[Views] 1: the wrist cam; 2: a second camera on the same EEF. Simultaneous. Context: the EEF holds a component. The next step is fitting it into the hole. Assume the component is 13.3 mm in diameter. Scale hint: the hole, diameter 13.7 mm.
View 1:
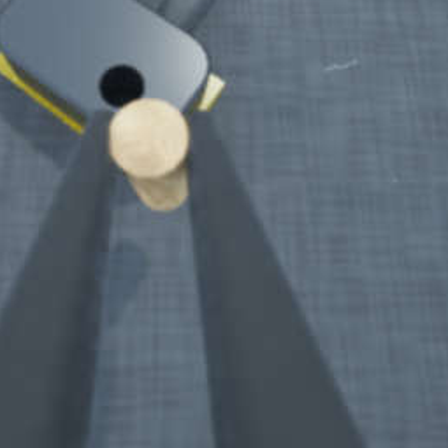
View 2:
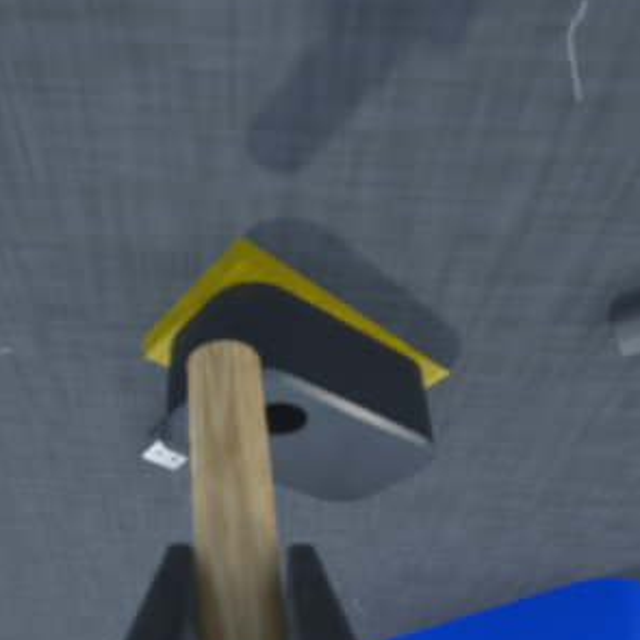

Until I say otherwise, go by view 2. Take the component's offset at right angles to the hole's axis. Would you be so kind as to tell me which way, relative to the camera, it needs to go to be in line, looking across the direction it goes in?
Away from the camera
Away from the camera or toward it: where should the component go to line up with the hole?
Away from it
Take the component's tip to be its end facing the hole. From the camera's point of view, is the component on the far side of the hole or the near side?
The near side
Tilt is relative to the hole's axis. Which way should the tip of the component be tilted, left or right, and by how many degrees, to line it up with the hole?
Right, 4 degrees
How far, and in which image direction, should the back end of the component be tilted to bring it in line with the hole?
4° to the left
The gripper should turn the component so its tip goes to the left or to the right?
So the tip goes to the right.
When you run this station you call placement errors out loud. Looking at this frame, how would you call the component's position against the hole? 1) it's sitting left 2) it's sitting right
1
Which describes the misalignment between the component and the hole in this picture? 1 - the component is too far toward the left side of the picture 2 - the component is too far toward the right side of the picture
1
